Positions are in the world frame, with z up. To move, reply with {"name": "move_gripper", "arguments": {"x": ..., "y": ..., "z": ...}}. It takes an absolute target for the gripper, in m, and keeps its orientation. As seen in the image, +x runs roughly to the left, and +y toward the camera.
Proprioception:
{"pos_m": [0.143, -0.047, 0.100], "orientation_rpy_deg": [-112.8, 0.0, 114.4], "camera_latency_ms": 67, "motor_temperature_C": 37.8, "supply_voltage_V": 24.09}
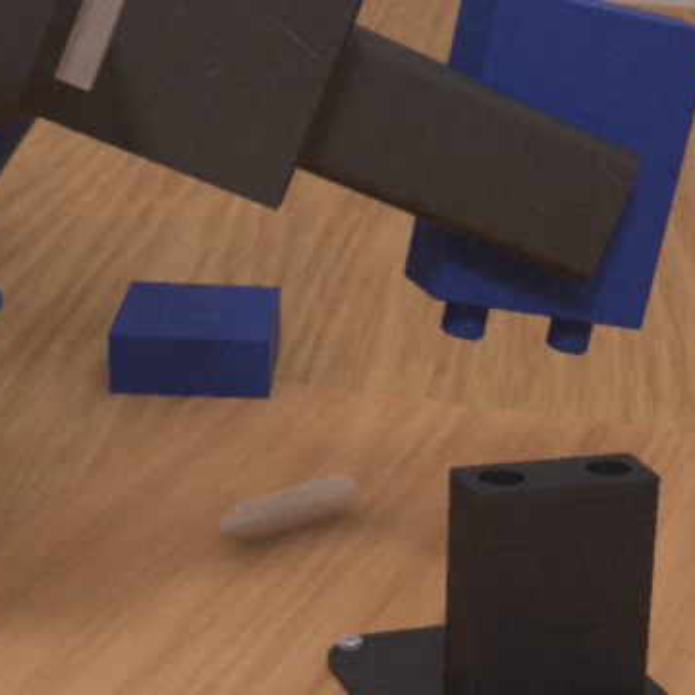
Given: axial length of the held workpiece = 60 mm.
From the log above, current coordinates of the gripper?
[0.143, -0.047, 0.100]

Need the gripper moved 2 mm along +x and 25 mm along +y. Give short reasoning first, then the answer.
Now at [0.143, -0.047, 0.100]
Move by [0.002, 0.025, 0.000]
x: 0.143 + 0.002 = 0.145
y: -0.047 + 0.025 = -0.022
z: 0.100 + 0.000 = 0.100
Answer: {"name": "move_gripper", "arguments": {"x": 0.145, "y": -0.022, "z": 0.100}}

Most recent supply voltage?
24.09 V
